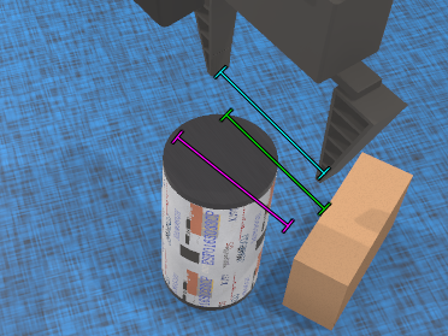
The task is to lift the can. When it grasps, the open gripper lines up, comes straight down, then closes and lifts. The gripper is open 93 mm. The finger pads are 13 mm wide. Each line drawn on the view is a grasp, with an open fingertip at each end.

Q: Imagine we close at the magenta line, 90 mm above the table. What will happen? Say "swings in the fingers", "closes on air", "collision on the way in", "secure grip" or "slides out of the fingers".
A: secure grip
